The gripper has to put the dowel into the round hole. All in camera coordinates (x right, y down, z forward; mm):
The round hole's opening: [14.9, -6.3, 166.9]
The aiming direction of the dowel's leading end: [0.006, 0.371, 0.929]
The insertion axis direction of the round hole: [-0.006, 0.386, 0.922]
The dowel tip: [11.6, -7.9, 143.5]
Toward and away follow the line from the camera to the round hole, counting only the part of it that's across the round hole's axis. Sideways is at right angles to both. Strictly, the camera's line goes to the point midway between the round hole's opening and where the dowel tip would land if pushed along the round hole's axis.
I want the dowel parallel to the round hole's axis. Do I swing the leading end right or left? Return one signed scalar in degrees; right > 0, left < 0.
0

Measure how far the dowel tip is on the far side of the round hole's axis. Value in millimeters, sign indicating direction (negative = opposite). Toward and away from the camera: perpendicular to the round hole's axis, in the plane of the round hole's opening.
-8.1

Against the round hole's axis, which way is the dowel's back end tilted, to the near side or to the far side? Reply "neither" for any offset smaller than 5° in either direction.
neither

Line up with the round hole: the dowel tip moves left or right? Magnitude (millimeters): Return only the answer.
right, 1.8 mm
